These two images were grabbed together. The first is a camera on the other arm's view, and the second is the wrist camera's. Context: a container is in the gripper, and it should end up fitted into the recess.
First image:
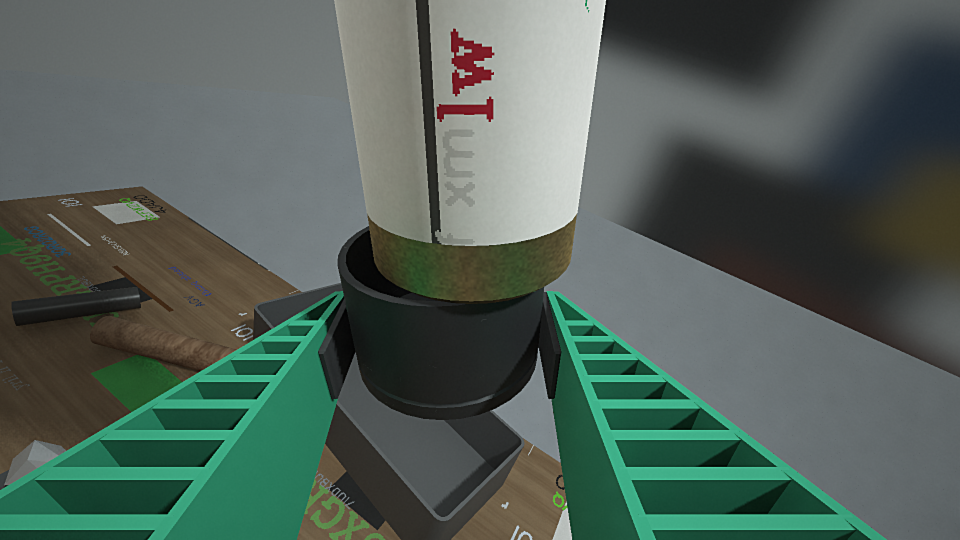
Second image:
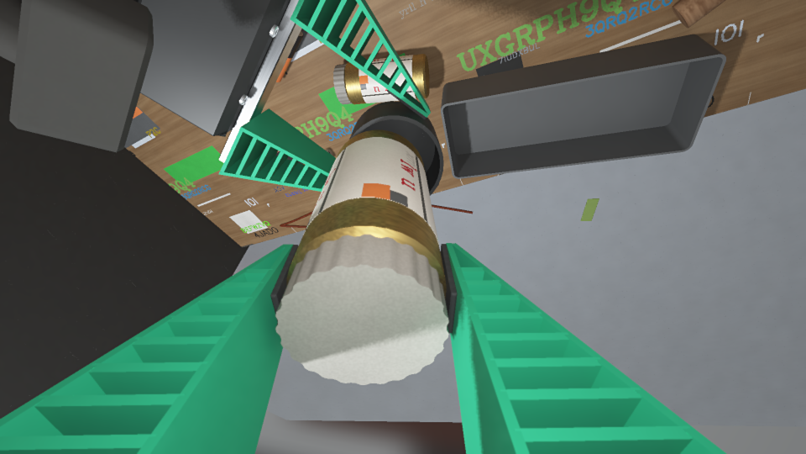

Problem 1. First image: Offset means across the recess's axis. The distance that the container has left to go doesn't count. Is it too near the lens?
Yes

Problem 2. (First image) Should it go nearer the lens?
No

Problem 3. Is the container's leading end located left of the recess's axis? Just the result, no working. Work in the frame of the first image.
no

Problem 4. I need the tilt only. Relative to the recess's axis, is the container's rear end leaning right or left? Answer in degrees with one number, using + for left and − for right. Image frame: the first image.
0
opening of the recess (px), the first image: [444, 247]
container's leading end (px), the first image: [473, 254]
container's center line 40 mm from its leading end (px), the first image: [471, 57]
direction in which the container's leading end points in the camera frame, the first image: [0.00, 0.86, 0.51]
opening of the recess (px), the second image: [393, 166]
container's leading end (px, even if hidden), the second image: [379, 173]
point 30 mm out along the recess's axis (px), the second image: [393, 193]
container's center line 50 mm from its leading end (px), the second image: [374, 226]
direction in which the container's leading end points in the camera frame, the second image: [-0.02, -0.53, 0.85]
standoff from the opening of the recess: 0.2 mm
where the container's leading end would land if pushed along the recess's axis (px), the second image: [379, 173]
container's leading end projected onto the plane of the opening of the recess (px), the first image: [473, 254]
